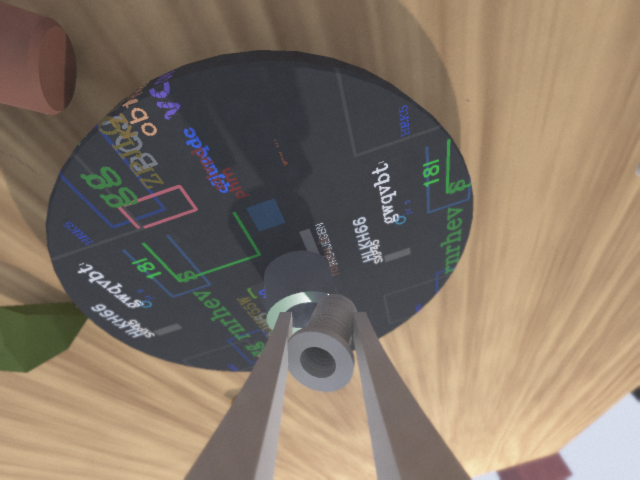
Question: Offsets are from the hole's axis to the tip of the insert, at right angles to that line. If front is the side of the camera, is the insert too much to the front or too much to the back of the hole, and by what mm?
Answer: Too much to the front, 3.2 mm.

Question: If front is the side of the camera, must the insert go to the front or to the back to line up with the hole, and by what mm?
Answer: To the back, 3.2 mm.

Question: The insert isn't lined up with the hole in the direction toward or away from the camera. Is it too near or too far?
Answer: Too near

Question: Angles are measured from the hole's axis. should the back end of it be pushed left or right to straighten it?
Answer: right

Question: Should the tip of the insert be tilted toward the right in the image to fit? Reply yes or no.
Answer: no

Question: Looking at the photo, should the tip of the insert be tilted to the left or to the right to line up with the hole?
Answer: To the left.

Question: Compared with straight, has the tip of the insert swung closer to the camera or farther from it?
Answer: farther

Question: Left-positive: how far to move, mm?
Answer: 9.0 mm

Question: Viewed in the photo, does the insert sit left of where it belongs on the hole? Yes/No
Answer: No

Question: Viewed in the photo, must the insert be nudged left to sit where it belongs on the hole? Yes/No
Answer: Yes
